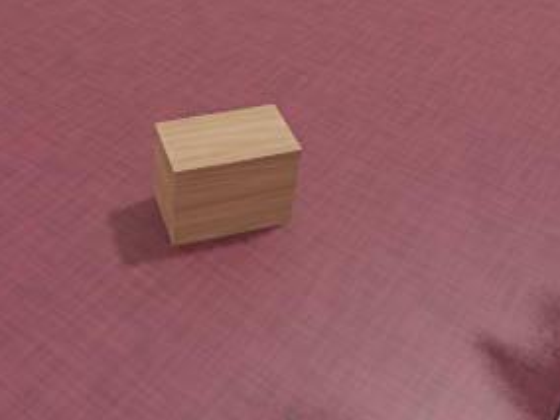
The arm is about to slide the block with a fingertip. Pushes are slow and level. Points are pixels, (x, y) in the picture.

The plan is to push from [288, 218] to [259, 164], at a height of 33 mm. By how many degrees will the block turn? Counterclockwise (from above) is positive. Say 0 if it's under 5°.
22

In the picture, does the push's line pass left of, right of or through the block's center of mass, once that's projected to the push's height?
Right of it

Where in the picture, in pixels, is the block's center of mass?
[224, 174]

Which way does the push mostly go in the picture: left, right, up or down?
up
